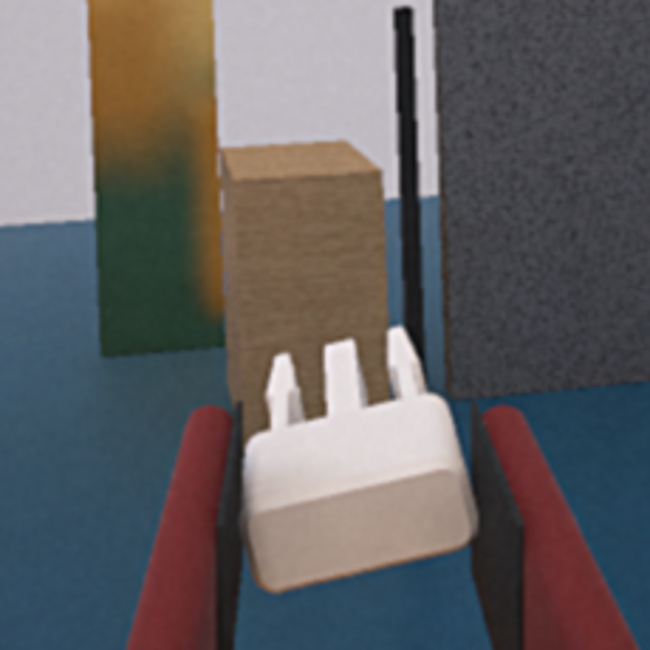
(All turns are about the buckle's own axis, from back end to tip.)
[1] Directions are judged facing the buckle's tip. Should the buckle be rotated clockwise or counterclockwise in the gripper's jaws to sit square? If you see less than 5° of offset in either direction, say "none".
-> Counterclockwise

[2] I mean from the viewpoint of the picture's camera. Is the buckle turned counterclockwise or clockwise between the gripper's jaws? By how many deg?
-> Counterclockwise, 14°

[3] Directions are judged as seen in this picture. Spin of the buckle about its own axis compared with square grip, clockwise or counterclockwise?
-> Counterclockwise
